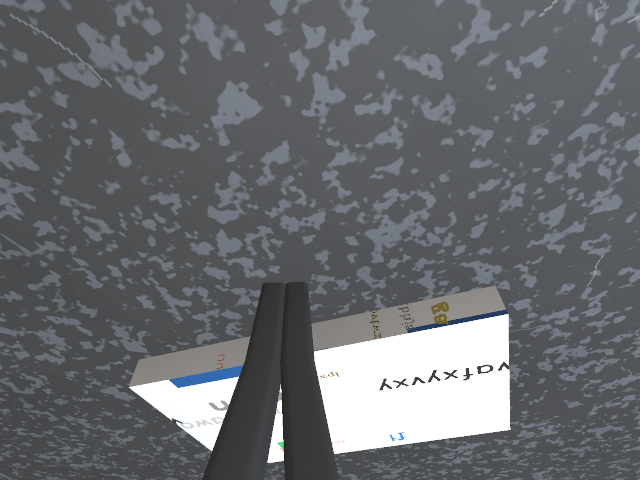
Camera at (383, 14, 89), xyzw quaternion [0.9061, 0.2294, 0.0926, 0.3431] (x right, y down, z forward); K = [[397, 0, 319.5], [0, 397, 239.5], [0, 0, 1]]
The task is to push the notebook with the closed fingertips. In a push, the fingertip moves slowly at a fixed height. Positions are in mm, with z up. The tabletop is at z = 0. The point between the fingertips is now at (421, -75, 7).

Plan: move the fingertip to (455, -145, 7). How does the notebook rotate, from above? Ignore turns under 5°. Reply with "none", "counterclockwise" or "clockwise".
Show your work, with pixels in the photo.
The push goes from (286, 295) to (288, 410).
In the photo, it goes mostly down.
The center of mass is at (335, 396).
The push's line passes left of the center of mass.
Pushing down, left of the center of mass, turns it counterclockwise.
Answer: counterclockwise
